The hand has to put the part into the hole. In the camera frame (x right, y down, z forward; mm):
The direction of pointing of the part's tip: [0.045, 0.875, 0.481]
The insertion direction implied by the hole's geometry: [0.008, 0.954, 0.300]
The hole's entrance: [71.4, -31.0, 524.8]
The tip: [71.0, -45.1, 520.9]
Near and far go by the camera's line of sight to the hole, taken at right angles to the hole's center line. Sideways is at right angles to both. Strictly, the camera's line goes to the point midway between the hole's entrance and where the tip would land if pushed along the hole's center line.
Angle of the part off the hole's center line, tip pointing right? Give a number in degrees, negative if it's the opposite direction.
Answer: +1
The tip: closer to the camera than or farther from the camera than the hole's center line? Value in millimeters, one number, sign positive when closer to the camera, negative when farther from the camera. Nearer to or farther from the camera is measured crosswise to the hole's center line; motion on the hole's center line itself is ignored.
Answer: -0.4
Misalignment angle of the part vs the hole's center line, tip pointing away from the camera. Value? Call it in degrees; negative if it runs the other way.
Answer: +12
